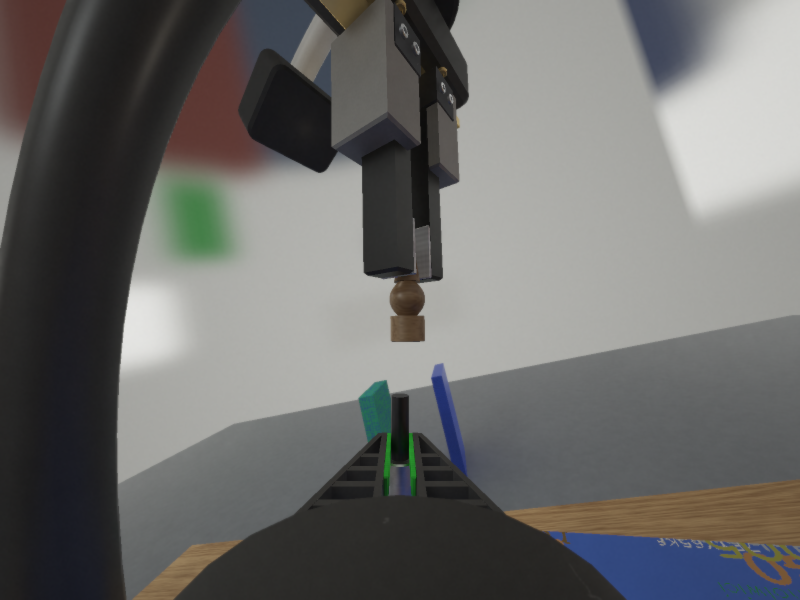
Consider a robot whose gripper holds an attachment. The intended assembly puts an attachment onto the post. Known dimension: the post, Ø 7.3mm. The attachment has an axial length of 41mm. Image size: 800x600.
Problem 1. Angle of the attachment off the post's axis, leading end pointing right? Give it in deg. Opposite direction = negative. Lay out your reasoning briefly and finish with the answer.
Leading end at (407,341)
20 mm back along its center line: (407,294)
If it were straight, that would be at (407,294)
The difference has a component of 0.5 px left
At about 2.34 px/mm, that's 0.5 / 2.34 = 0.2 mm
Its rear end leans asin(0.2 / 20) = 1° that way, so its leading end points right
=> 1

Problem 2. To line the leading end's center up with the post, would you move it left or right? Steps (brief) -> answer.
Leading end at (407,341), post at (399,395)
Gap along the axis ≈ 22.3 mm
Pushed straight on, it lands at (407,396)
Its miss has a component of 8.0 px right
Scale that way ≈ 2.42 px/mm
Offset = 8.0 / 2.42 = 3.3 mm
=> Left

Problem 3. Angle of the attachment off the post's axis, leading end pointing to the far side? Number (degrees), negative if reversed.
1

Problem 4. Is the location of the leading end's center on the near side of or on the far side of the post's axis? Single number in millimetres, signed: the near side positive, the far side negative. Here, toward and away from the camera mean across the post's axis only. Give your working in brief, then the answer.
Leading end at (407,341), post at (399,395)
Gap along the axis ≈ 22.3 mm
Pushed straight on, it lands at (407,396)
Its miss has a component of 1.1 px to the near side
Scale that way ≈ 0.55 px/mm
Offset = 1.1 / 0.55 = 2.0 mm
=> 2.0

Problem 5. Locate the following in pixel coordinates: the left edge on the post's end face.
(391,395)

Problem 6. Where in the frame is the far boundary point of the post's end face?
(400,393)

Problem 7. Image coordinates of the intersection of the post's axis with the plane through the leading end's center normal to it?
(399,341)

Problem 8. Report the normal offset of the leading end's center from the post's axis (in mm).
3.8

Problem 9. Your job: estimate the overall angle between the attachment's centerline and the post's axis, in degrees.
1
